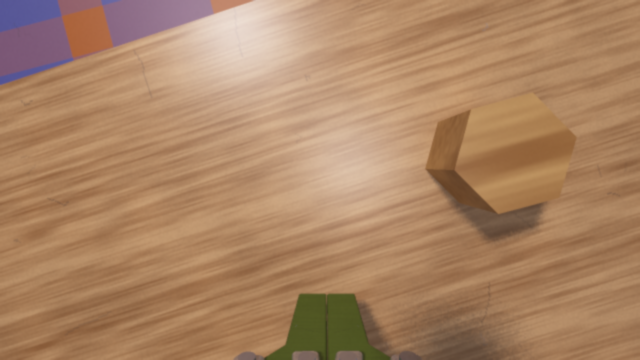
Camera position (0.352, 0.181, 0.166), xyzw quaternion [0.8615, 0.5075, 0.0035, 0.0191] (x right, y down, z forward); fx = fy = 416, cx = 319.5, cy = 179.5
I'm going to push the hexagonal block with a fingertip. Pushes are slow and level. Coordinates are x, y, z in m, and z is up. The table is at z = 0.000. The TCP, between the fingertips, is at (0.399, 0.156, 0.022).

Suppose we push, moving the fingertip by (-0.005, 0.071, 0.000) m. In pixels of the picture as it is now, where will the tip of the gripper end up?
(499, 208)

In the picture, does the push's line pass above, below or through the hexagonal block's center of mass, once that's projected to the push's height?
Below it

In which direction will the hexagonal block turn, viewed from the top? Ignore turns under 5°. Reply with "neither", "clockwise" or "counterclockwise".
counterclockwise
